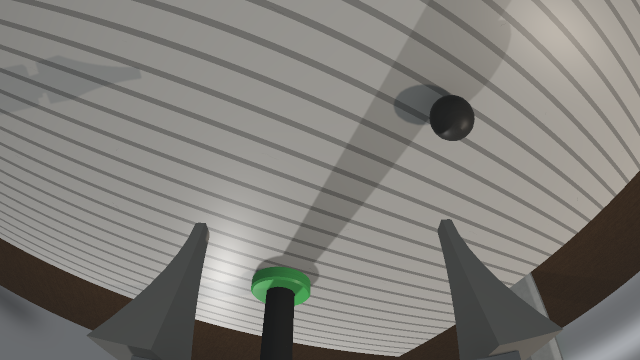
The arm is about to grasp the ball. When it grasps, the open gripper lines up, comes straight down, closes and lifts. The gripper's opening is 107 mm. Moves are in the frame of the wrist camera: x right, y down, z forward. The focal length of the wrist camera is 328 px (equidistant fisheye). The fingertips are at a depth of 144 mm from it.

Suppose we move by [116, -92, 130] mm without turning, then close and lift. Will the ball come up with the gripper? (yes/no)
yes

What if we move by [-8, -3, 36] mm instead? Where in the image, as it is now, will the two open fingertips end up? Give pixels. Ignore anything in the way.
[215, 212] and [404, 210]

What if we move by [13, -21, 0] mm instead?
[233, 182] and [464, 179]

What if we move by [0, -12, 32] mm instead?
[226, 197] and [419, 194]

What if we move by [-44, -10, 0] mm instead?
[127, 204] and [344, 203]

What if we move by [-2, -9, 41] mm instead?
[227, 202] and [411, 199]

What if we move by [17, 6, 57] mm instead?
[263, 225] and [431, 221]

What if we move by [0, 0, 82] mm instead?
[246, 211] and [398, 209]

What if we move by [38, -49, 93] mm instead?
[300, 143] and [442, 143]
